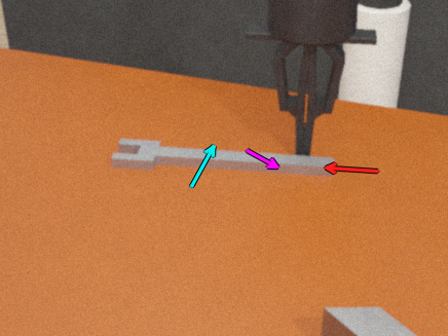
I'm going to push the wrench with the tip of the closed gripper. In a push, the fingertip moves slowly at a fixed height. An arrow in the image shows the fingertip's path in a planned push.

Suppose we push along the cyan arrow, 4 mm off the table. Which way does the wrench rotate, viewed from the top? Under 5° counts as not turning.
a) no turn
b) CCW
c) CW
c
